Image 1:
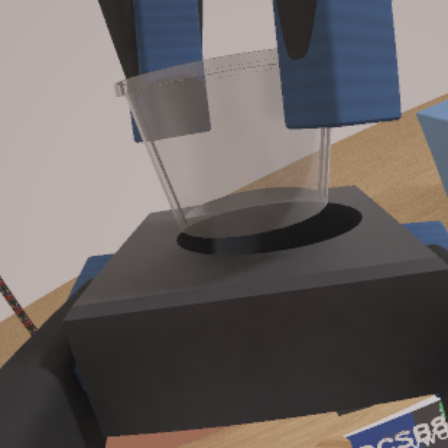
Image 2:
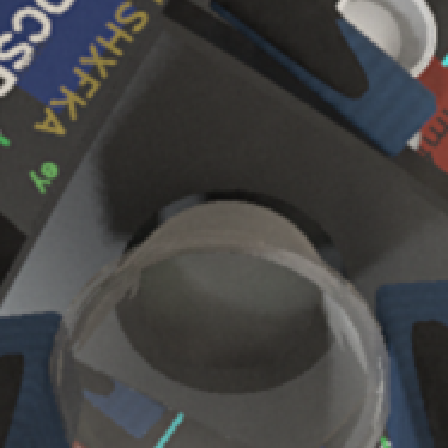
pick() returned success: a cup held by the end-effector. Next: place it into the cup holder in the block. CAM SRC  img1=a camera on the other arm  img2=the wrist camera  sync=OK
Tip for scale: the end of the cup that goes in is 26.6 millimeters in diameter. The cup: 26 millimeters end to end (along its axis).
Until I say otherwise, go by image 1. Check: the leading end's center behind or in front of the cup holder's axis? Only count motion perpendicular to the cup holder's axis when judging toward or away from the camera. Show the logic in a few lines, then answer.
Image 1: leading end at [252, 211], cup holder at [268, 223]
Image 2: leading end at [228, 290], cup holder at [231, 299]
Let g be the gap along the axis, d the offset away from image 1's camera, and s the offset to the right in image 1
s ≈ -2.6 mm
In image 1 it looks 2.6 mm out along the axis: 0.97 g + 0.25 d = 2.6
In image 2 it looks -0.4 mm across the axis (right is positive): 0.86 d - 0.51 s = -0.4
Solving: g = 3.2 mm, d = -2.0 mm
Final answer: in front
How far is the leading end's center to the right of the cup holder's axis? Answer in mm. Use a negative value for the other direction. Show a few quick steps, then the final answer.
Leading end at [252, 211], cup holder at [268, 223]
Gap along the axis ≈ 3.2 mm
Pushed straight in, it lands at [255, 228]
Its miss has a component of 14.3 px to the left
Scale that way ≈ 5.51 px/mm
Offset = 14.3 / 5.51 = 2.6 mm
Final answer: -2.6
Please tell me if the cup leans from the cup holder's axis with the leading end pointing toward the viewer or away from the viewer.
away
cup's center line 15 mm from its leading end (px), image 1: [238, 128]
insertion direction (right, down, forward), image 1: [0.11, 0.92, 0.37]
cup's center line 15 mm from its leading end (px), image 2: [223, 345]
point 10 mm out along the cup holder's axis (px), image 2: [230, 336]
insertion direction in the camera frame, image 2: [-0.02, -0.60, 0.80]
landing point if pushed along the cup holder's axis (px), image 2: [229, 279]
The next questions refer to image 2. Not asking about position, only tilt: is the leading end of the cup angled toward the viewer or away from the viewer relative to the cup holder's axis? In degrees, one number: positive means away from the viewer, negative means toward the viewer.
+3
